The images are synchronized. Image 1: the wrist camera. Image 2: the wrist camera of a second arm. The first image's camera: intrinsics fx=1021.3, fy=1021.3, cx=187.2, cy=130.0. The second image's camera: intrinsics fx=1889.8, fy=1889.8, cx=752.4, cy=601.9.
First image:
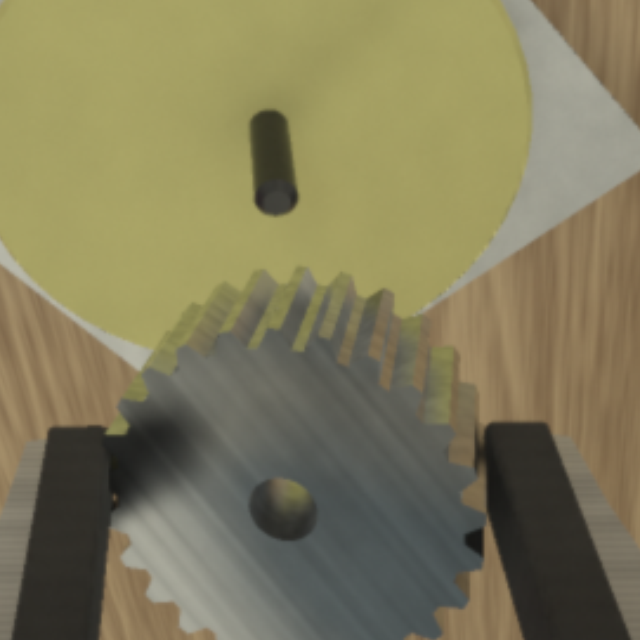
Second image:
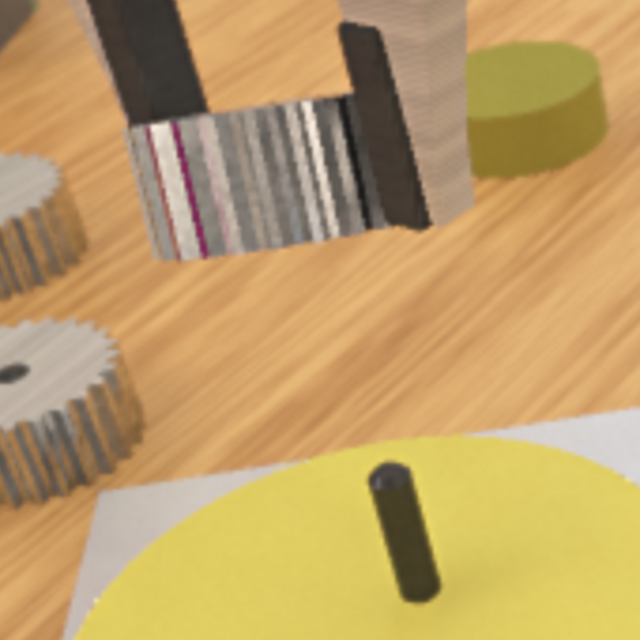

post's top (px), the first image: (276, 203)
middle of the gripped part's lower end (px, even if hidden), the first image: (309, 426)
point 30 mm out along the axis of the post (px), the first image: (296, 388)
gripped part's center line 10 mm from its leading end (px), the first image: (289, 488)
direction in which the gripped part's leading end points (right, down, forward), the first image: [0.27, -0.24, 0.93]
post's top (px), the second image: (387, 469)
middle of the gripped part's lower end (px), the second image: (306, 231)
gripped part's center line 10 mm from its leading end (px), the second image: (285, 132)
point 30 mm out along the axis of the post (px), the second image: (322, 236)
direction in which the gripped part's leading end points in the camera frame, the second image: [0.15, 0.94, 0.30]
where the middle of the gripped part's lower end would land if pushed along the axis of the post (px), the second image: (378, 483)
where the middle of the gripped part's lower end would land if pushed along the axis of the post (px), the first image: (285, 221)
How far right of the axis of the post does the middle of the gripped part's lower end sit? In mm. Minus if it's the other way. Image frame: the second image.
-1.4
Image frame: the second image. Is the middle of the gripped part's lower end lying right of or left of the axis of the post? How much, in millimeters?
left, 1.4 mm
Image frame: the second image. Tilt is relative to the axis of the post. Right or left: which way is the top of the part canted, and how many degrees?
Right, 3 degrees
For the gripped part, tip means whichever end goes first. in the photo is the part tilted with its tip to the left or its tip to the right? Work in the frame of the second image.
left
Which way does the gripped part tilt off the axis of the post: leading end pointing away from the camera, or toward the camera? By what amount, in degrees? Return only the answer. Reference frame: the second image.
toward, 21 degrees
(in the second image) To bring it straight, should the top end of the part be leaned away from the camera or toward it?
Lean it 21 degrees toward the camera.
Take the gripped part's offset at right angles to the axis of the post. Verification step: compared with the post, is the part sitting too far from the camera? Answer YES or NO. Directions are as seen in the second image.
NO
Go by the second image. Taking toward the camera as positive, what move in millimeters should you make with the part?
-2.4 mm
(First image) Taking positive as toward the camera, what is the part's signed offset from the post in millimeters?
-2.7 mm
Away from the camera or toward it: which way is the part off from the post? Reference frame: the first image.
away
